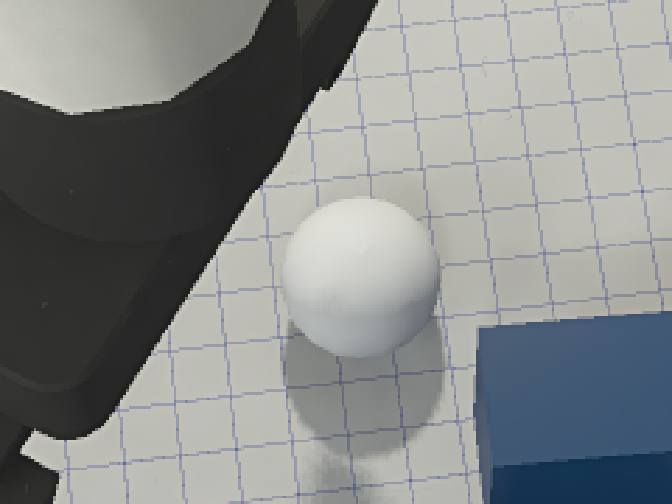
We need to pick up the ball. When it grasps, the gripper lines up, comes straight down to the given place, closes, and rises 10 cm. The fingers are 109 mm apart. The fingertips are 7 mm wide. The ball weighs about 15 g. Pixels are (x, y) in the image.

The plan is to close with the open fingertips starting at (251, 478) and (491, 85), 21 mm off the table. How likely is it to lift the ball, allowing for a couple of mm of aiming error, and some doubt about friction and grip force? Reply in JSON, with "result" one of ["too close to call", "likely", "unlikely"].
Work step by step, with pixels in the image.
Way in: clear.
The fingers overlap it by 15 mm from their tips.
Width at the pads: 34 mm
Once gripped, the pads press on it about 10° from head-on.
Weight: about 15 g
Center of mass: (360, 277), 3 mm horizontally from the middle of where it's gripped
The pads can hold that.
Answer: {"result": "likely"}
